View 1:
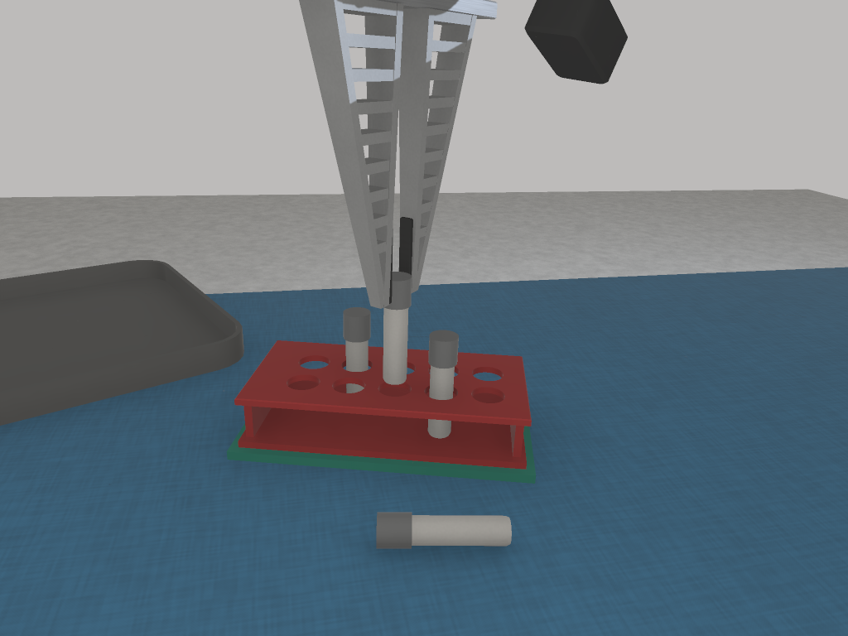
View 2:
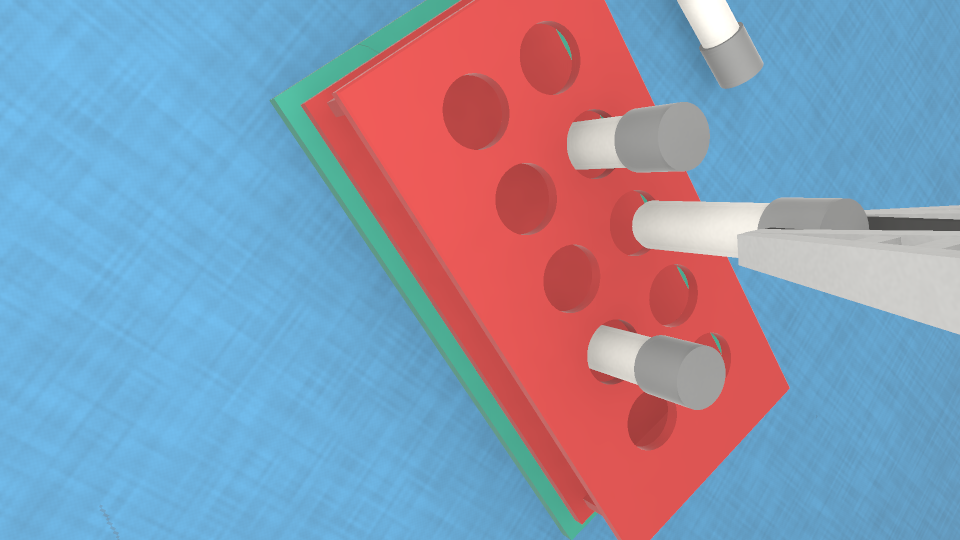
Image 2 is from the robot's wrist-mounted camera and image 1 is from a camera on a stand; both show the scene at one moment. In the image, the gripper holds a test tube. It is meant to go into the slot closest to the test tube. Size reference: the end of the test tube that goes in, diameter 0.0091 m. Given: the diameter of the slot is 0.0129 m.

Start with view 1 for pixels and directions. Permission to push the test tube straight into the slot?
Yes. It's lined up and straight, so push it straight in.
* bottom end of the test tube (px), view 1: [394, 379]
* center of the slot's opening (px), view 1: [394, 388]
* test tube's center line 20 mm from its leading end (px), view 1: [395, 332]
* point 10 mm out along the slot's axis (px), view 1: [395, 365]
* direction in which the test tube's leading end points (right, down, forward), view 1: [-0.03, 0.93, 0.38]
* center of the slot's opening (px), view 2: [636, 223]
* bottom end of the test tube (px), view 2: [649, 224]
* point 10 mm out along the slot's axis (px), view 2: [671, 225]
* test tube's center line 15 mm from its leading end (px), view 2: [706, 228]
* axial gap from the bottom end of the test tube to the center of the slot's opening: 3.8 mm
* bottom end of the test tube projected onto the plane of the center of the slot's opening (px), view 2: [636, 223]
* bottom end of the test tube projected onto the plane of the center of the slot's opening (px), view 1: [394, 388]
